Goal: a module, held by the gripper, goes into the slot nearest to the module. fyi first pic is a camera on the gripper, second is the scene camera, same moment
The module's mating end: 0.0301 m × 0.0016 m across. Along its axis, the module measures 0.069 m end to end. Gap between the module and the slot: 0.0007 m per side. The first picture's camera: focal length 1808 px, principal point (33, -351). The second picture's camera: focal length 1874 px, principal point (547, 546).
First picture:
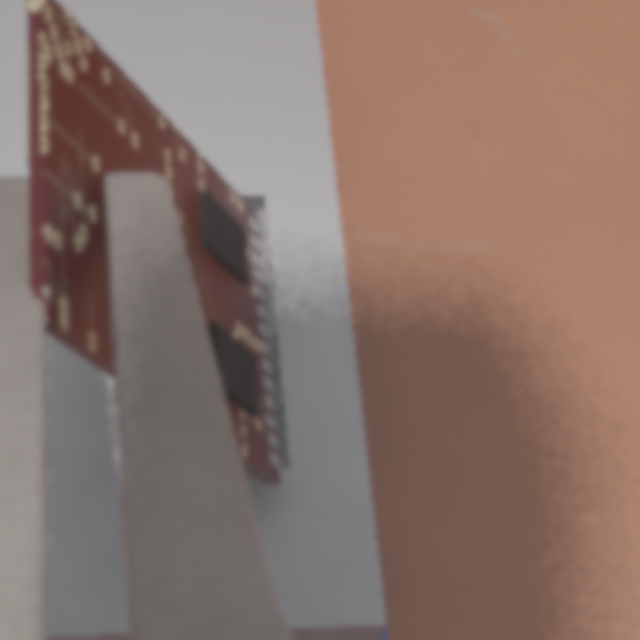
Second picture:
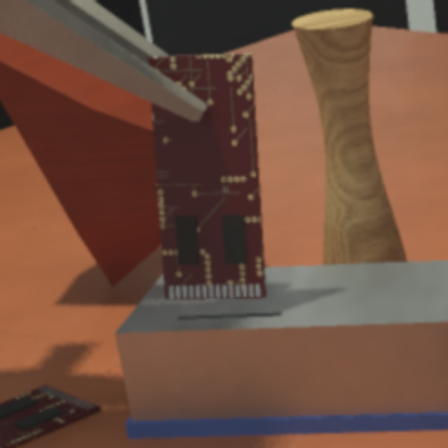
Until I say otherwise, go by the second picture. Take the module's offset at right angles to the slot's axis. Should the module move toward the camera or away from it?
toward
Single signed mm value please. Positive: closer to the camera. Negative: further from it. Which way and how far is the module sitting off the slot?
-1
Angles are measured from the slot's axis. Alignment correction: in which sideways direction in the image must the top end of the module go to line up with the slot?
Left
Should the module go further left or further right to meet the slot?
right
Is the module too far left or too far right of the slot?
left
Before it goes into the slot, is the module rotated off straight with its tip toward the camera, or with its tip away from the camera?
It's rotated with its tip toward the camera.
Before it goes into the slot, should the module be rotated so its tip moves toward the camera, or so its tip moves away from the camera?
It should be rotated so its tip moves away from the camera.
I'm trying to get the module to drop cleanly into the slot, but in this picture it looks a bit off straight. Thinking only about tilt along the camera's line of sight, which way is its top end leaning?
Away from the camera
